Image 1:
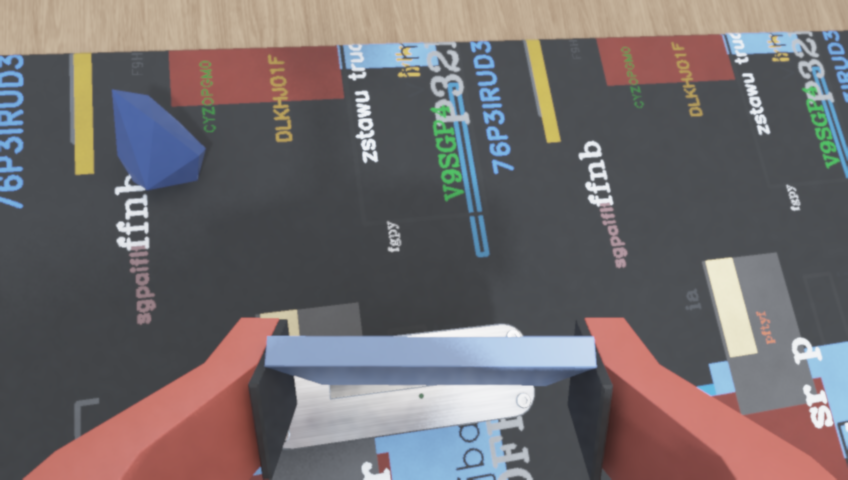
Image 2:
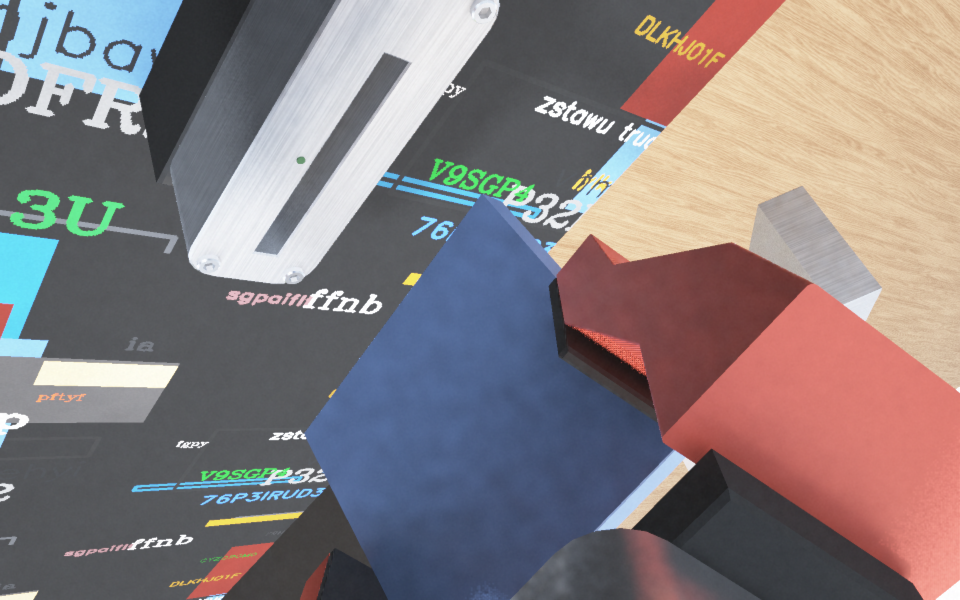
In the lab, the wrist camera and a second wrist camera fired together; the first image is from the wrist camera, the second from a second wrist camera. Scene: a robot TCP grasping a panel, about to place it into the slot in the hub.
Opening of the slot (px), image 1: (419,377)
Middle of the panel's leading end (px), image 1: (433,375)
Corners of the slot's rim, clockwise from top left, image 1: (329,379), (501,358), (504,375), (331,398)
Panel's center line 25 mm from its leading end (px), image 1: (431,366)
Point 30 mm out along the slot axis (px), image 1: (435,374)
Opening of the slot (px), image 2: (325,165)
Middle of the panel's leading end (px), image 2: (397,323)
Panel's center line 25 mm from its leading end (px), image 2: (459,417)
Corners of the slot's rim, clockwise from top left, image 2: (384,54), (409,63), (277,256), (254,252)
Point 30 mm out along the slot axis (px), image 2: (361,265)
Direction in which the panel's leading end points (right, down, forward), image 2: [-0.50, -0.65, 0.57]
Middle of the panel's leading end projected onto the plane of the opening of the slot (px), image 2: (333,151)
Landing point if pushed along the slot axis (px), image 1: (406,380)

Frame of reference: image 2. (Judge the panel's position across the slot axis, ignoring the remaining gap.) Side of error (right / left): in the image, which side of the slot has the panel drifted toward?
Right

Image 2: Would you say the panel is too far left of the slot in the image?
No

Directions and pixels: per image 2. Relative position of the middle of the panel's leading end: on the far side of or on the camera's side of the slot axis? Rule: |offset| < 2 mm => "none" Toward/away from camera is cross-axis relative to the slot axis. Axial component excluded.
Camera's side

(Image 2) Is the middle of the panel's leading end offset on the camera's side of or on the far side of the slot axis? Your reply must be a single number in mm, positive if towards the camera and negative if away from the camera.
3.5

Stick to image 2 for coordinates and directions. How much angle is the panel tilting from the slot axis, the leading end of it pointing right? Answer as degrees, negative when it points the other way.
-10.6

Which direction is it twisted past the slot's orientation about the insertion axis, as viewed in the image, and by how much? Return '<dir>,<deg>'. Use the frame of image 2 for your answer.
clockwise,7.9

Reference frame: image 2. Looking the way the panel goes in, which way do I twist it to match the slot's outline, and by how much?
Counterclockwise, 7.9°

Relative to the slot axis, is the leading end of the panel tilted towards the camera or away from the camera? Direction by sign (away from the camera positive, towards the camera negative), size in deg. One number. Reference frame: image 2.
6.0

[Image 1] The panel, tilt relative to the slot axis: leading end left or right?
Right
